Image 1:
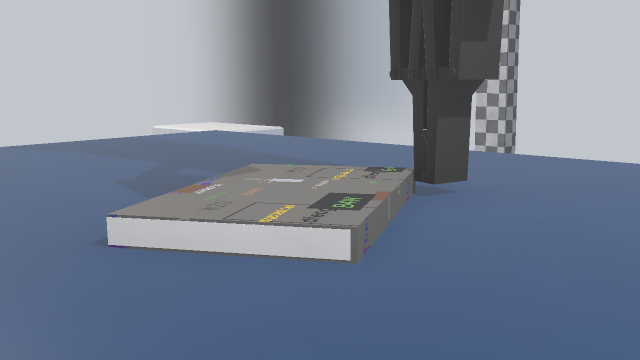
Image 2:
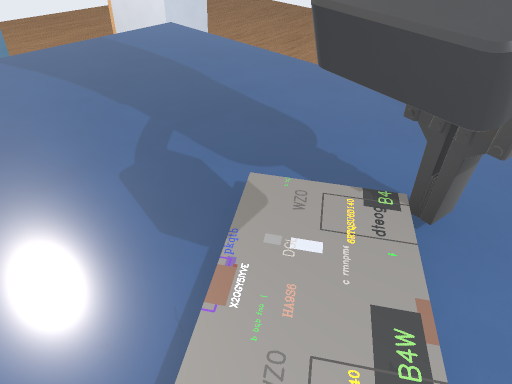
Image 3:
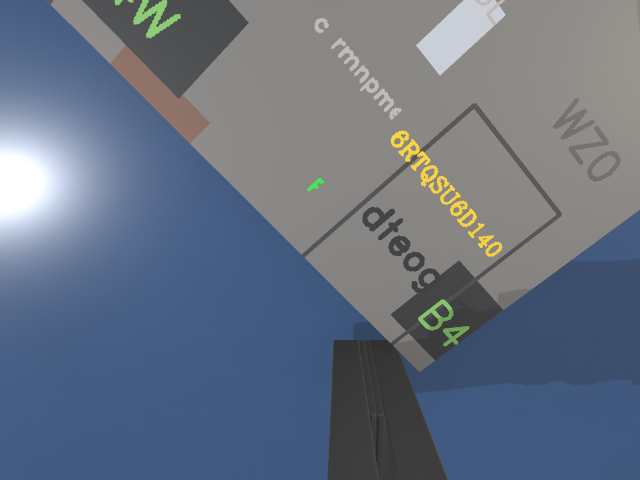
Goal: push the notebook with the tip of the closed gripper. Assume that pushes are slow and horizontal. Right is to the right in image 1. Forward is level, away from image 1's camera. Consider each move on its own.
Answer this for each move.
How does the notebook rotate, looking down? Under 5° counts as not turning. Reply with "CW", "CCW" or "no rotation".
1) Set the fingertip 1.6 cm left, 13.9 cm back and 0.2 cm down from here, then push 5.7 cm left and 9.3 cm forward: CW
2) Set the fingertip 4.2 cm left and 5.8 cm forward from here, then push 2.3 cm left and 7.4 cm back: no rotation
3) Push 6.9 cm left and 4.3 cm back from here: CCW
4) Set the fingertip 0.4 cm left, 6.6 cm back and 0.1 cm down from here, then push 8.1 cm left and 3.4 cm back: CW
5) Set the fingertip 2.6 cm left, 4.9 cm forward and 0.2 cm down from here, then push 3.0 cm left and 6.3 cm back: no rotation
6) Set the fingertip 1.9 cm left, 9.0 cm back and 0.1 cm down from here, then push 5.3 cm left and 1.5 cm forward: CW
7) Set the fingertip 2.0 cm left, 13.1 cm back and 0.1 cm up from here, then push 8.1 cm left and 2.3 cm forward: CW
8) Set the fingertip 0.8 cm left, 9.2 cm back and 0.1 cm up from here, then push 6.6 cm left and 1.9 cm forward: CW
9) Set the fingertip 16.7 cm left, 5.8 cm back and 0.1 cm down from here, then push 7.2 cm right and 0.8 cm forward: no rotation
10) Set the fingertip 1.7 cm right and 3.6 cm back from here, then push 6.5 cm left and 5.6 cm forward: CCW
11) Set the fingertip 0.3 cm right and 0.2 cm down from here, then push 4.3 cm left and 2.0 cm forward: CCW
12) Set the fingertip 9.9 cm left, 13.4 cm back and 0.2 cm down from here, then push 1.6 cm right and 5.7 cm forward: no rotation
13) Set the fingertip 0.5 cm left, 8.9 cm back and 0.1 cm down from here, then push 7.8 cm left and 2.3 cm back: CW
